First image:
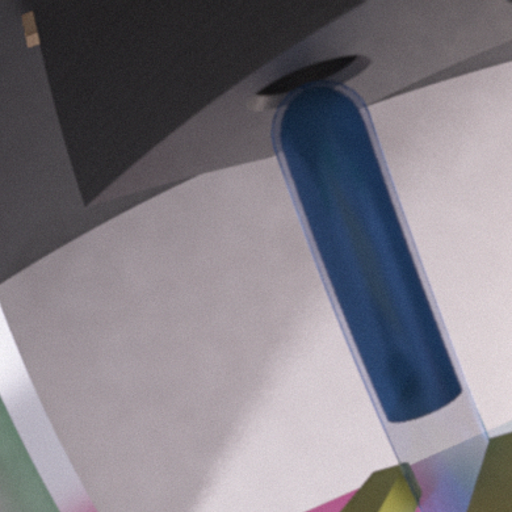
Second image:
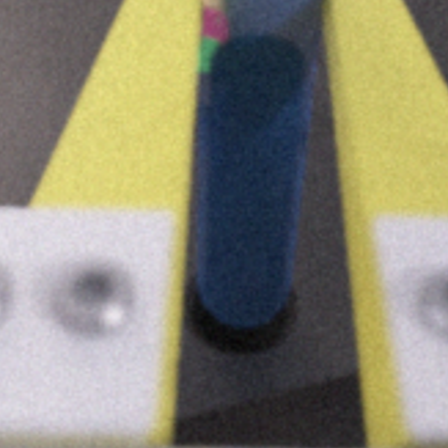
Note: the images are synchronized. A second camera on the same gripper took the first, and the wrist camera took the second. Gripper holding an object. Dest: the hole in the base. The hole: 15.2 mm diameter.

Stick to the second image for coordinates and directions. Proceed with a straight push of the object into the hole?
Yes. It's lined up and straight, so guide it straight in.
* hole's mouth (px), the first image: (309, 83)
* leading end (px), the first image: (306, 85)
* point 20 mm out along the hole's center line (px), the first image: (356, 215)
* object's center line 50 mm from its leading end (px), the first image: (428, 414)
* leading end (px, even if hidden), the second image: (242, 304)
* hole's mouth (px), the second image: (239, 304)
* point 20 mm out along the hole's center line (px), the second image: (244, 217)
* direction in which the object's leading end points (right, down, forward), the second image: [-0.04, 0.80, 0.60]
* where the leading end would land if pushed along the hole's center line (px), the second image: (242, 305)
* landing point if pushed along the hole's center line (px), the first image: (306, 84)
